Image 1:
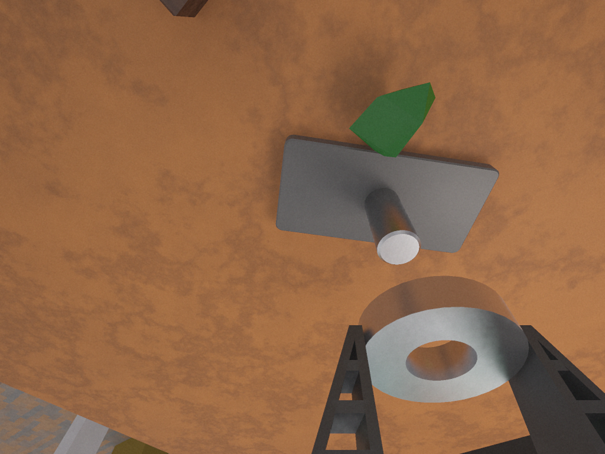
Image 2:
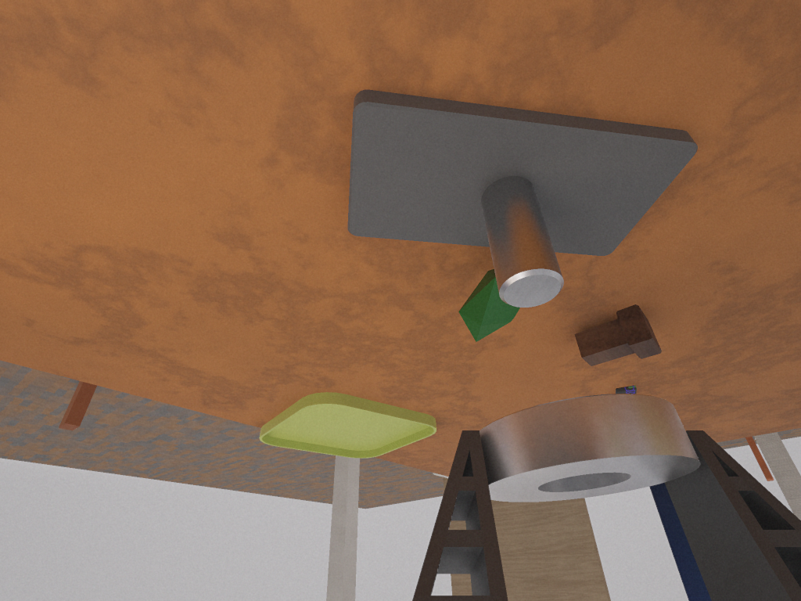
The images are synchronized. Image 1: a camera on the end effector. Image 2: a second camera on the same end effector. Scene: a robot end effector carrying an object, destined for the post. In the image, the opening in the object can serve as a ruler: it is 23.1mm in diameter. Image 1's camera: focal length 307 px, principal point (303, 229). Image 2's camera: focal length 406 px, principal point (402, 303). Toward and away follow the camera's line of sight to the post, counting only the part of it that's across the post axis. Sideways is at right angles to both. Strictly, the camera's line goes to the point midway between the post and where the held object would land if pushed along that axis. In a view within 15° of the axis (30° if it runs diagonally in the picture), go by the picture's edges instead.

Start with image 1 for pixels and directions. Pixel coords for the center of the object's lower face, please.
(429, 328)
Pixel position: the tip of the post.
(399, 249)
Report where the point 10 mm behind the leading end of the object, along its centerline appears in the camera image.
(437, 352)
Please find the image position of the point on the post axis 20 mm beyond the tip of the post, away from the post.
(409, 276)
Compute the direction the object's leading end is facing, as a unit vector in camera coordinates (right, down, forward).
[0.06, -0.56, 0.83]
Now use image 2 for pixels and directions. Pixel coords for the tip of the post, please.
(531, 292)
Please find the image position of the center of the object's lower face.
(567, 431)
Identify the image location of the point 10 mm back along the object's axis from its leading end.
(579, 468)
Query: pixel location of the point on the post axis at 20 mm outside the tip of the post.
(544, 342)
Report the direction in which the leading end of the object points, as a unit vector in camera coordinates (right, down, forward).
[-0.06, -0.82, 0.57]
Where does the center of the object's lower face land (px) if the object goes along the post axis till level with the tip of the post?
(531, 291)
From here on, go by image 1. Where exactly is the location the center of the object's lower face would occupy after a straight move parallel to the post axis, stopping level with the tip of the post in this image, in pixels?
(399, 250)
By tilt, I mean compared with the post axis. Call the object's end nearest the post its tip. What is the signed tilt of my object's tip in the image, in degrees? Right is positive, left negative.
2°
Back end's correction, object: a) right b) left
a
